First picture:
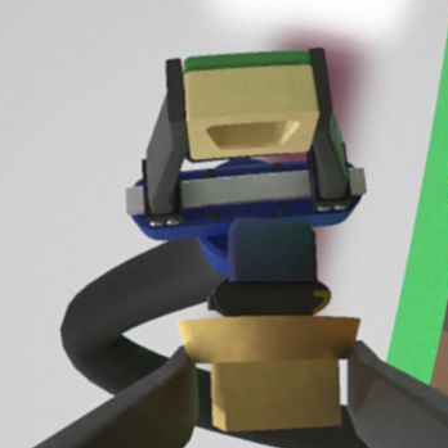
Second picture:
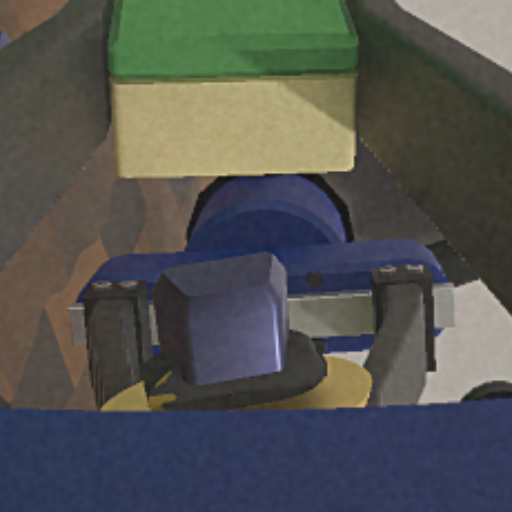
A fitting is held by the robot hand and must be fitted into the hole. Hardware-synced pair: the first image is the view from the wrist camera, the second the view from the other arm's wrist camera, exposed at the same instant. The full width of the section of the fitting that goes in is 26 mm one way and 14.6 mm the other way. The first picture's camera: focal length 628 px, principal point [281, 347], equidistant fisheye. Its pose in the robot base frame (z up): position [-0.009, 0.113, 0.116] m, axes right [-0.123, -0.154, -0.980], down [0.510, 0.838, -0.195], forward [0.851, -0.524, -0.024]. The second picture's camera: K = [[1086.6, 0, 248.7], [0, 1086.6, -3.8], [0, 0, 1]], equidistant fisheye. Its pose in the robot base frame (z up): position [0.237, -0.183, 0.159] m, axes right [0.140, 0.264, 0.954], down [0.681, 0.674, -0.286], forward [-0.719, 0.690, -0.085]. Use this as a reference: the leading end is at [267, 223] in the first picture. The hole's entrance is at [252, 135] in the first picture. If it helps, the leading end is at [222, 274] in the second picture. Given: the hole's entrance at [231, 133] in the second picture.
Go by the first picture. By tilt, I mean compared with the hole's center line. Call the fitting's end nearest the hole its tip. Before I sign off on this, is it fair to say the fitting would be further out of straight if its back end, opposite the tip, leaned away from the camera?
Yes

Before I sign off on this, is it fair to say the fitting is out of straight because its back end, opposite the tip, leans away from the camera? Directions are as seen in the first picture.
Yes

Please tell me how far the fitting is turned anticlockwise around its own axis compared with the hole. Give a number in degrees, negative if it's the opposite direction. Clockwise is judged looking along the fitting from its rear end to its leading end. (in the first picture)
-9

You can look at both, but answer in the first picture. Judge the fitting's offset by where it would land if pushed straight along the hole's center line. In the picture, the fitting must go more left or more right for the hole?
More left

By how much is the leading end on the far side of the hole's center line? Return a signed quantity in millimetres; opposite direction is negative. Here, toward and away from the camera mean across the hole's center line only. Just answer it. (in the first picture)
1.7

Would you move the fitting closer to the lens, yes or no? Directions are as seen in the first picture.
Yes

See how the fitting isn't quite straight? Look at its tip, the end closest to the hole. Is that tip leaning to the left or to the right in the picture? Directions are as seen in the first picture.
Right

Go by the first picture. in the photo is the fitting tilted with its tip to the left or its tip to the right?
right
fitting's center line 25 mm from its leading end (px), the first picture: [270, 305]
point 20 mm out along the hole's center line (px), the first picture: [258, 193]
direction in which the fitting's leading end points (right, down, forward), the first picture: [-0.03, -1.00, 0.04]
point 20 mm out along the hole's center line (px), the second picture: [232, 229]
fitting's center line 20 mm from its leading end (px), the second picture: [231, 362]
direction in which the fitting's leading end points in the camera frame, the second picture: [-0.08, -0.96, -0.27]
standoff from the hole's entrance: 29.1 mm
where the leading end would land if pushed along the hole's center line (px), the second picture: [220, 138]
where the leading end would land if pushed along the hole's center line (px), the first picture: [258, 137]
